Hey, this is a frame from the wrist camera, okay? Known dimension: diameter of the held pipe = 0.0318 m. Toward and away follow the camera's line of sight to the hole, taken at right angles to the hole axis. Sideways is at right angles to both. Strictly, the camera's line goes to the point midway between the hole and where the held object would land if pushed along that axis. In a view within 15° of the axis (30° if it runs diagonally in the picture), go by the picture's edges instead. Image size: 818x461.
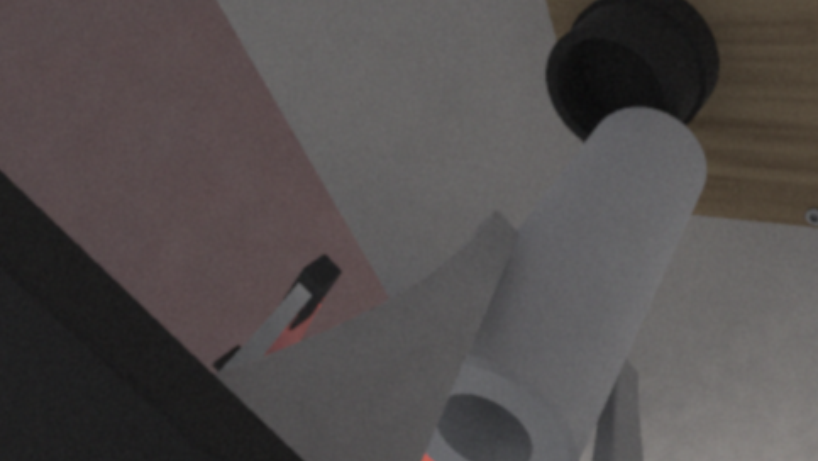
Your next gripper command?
Tilt the held pipe's tail end 3° left and 8° away from the camera, pivoting on its tip. Move the held pipe 19.1 mm left and 2.7 mm towards the camera. Then slide it straight in.
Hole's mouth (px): (609, 94)
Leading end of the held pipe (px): (646, 163)
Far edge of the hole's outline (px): (581, 129)
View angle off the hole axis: 40°
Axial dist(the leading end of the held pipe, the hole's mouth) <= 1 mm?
No
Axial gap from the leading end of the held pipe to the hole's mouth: 7.6 mm
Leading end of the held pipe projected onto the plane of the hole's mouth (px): (658, 148)
